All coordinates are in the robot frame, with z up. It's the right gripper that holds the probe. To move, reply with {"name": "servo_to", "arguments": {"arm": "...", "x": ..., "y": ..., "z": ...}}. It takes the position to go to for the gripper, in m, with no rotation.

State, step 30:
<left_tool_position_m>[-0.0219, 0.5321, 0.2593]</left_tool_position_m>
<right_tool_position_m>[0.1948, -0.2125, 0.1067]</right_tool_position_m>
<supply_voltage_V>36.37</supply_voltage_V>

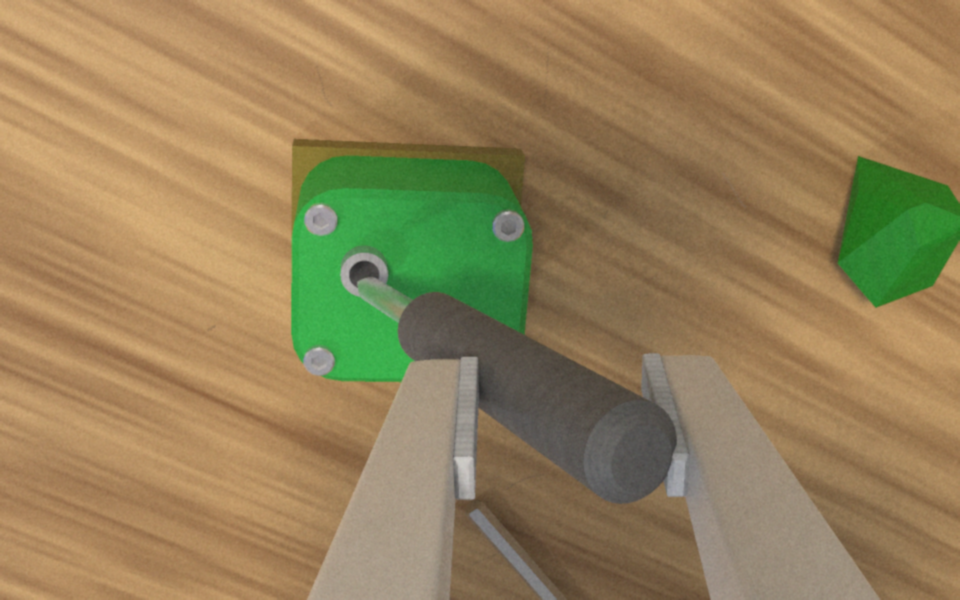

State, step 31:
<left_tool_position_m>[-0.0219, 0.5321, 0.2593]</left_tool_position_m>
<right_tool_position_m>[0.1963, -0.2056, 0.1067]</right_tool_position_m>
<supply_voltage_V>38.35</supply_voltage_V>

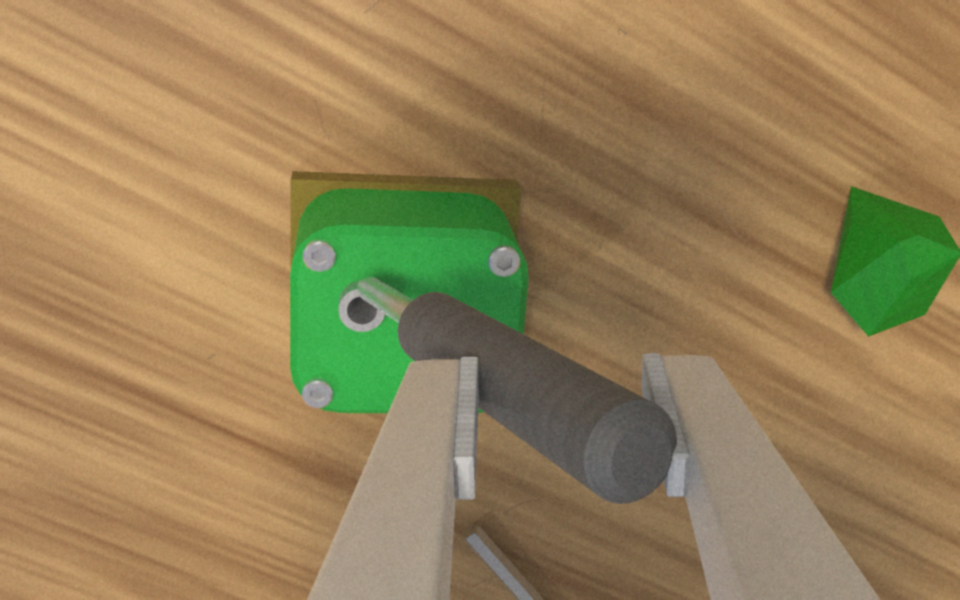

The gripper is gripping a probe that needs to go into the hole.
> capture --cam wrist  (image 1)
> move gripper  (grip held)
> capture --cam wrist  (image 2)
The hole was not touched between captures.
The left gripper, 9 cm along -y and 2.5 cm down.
{"name": "servo_to", "arguments": {"arm": "left", "x": -0.0219, "y": 0.4421, "z": 0.2343}}
